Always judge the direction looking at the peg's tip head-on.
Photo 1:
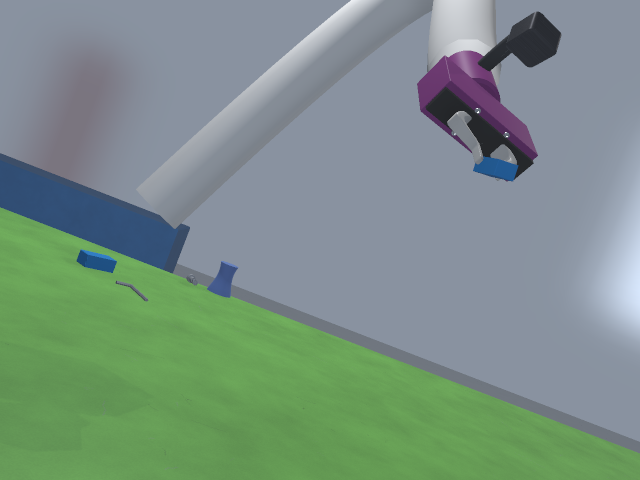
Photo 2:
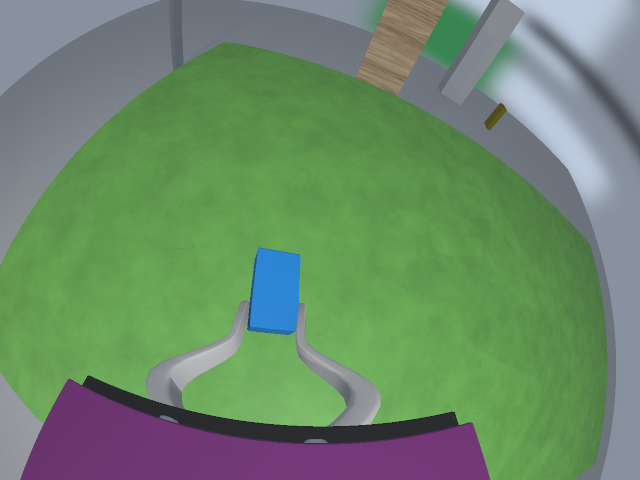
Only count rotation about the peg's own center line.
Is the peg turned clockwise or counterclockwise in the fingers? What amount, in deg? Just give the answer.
Counterclockwise, 19°

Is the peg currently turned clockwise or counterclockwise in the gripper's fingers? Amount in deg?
Counterclockwise, 19°
